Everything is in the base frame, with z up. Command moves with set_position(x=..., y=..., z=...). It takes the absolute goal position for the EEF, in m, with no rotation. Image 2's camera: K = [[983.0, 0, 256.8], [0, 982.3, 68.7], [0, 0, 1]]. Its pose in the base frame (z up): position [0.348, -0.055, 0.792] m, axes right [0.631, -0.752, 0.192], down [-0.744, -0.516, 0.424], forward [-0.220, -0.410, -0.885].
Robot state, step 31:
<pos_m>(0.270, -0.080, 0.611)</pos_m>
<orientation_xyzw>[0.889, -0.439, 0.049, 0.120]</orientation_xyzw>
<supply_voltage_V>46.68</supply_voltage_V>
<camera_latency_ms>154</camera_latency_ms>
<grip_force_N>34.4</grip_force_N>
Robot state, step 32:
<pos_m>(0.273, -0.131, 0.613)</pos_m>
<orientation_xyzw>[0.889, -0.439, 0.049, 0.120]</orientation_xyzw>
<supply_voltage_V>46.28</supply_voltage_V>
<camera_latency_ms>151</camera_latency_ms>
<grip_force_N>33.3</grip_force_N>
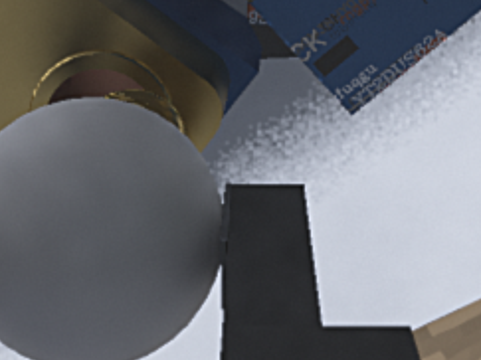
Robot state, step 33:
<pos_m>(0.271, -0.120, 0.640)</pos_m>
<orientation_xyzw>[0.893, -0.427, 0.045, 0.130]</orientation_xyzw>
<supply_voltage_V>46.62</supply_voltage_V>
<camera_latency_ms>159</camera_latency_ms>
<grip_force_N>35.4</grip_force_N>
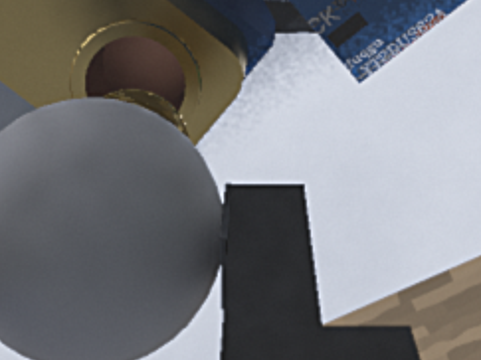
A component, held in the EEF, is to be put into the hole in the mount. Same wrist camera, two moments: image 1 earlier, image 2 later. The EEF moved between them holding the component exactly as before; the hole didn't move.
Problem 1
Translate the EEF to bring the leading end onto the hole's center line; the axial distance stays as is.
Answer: set_position(x=0.270, y=-0.114, z=0.638)

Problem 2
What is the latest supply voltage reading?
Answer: 46.62 V
